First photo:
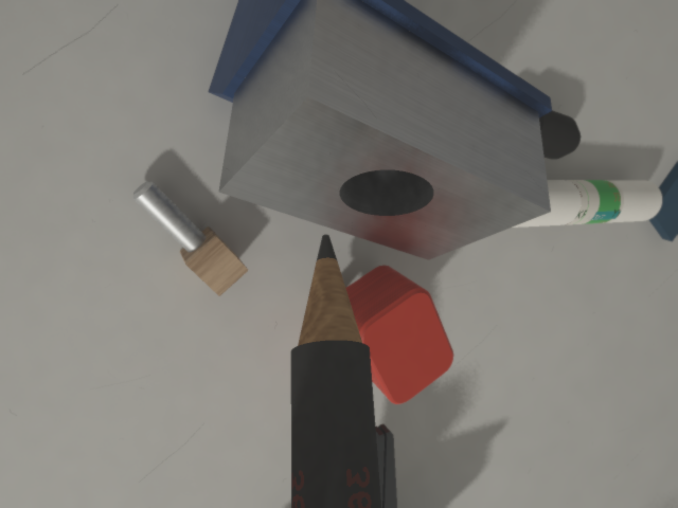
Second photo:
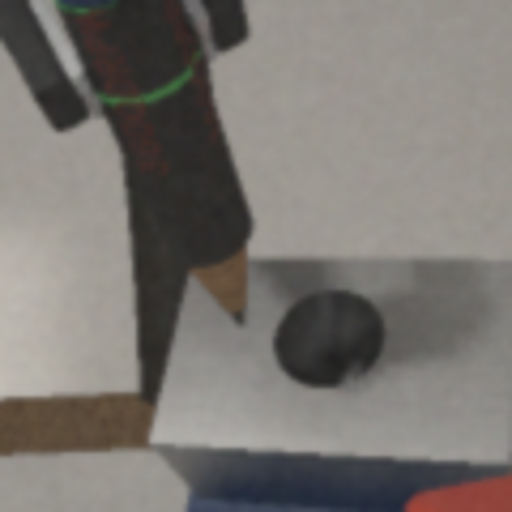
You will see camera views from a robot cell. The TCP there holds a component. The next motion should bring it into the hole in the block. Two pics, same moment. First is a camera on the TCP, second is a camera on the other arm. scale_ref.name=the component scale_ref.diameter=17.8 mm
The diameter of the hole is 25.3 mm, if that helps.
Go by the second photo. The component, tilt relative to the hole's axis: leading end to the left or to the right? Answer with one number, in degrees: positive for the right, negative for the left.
-5
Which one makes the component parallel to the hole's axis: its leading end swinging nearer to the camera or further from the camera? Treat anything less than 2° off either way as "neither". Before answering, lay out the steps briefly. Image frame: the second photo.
Leading end at (241, 323)
50 mm back along its center line: (177, 152)
If it were straight, that would be at (157, 174)
The difference has a component of 12.2 px further from the camera
At about 4.05 px/mm, that's 12.2 / 4.05 = 3.0 mm
Its back end leans asin(3.0 / 50) = 3° that way, so its leading end points nearer to the camera
So: Further
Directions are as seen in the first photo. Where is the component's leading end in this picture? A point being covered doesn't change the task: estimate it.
(325, 236)
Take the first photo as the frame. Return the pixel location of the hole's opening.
(386, 194)
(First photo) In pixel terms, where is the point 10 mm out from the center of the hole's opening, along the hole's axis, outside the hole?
(385, 228)
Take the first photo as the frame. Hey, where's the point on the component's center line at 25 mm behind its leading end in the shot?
(329, 332)
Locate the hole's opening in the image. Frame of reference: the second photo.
(328, 337)
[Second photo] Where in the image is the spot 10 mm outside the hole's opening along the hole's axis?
(319, 314)
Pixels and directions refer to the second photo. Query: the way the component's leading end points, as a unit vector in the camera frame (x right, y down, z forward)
[0.28, 0.51, 0.82]
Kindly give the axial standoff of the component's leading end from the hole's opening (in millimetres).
14.6
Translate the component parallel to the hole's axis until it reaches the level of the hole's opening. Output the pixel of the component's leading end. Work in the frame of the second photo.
(260, 357)
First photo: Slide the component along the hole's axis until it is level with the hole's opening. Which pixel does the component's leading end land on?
(329, 185)
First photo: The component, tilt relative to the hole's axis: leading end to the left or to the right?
Left
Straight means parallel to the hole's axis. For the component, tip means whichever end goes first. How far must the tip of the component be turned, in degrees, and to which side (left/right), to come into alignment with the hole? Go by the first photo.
5 degrees, right
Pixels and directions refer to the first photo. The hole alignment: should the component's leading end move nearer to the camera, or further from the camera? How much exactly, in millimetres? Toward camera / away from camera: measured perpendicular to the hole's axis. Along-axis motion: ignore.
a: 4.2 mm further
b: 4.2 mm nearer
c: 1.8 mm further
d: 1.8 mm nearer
a
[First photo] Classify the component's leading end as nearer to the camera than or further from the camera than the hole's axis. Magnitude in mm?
4.2 mm nearer
